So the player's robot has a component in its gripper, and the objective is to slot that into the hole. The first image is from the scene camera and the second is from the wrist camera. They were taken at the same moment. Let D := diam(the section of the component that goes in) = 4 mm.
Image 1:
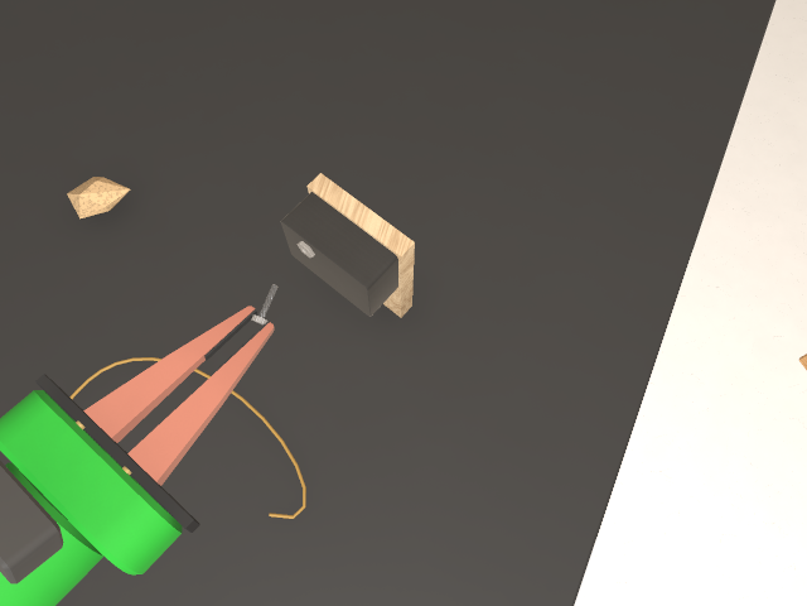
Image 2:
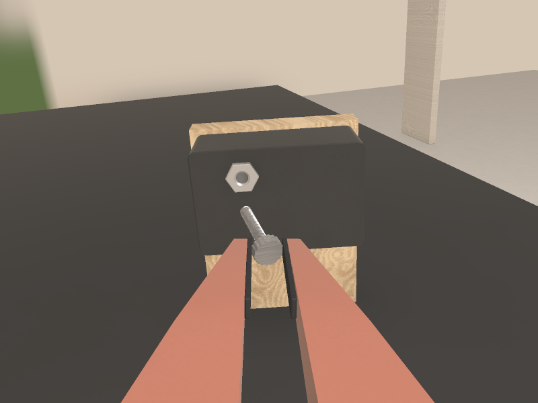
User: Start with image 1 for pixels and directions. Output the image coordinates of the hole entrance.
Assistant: (304,250)

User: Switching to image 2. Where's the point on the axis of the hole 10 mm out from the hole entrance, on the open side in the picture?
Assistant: (241,187)

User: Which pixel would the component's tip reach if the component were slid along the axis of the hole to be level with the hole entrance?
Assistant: (246,183)

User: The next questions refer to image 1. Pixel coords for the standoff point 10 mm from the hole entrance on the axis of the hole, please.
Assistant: (293,262)

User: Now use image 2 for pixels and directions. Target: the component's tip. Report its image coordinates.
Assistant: (245,210)

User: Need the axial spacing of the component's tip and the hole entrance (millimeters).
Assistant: 27.3

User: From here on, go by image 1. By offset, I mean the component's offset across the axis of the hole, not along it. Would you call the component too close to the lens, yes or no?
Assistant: No

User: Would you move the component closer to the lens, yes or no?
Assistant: Yes

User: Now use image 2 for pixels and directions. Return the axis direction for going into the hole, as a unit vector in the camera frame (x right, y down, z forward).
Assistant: [-0.02, -0.38, 0.92]

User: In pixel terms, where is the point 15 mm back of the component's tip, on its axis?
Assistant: (259,235)

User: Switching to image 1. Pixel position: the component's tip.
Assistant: (275,285)

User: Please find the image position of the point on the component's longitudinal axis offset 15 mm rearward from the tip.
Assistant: (265,308)

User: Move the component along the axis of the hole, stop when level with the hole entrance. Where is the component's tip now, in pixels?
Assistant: (307,254)

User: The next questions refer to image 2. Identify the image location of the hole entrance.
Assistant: (242,178)

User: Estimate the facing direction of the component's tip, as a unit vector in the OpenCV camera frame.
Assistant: [-0.34, -0.52, 0.78]

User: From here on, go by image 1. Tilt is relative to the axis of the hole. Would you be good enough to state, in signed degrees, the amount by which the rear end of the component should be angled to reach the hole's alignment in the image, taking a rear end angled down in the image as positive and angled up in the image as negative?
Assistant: -21°

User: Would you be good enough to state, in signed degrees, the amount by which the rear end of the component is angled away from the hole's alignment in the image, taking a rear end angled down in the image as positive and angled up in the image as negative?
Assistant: +21°

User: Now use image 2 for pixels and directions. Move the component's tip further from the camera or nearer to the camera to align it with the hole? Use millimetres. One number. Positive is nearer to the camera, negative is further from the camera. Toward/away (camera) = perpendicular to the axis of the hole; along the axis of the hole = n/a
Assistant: 1.7

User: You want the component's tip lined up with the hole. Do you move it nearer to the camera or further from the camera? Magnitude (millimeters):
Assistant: 1.7 mm nearer

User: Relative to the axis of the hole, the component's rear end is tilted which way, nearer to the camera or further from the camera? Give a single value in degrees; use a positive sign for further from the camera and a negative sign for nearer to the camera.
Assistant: 9
